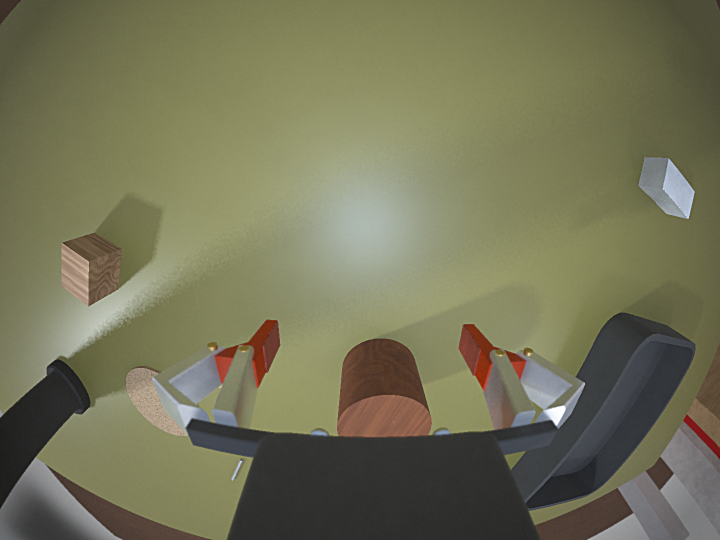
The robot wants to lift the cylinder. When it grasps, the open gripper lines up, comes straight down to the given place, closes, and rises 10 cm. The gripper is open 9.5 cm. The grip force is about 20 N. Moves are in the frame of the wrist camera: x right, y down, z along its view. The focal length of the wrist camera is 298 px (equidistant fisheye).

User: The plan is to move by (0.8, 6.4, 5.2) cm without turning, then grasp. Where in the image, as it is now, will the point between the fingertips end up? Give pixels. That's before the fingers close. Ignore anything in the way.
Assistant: (378, 404)

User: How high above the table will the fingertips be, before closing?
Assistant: 4.8 cm

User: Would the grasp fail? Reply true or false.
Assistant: false

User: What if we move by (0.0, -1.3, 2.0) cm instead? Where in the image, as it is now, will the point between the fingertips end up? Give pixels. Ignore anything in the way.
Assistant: (369, 306)

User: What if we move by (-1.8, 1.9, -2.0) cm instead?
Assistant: (333, 385)
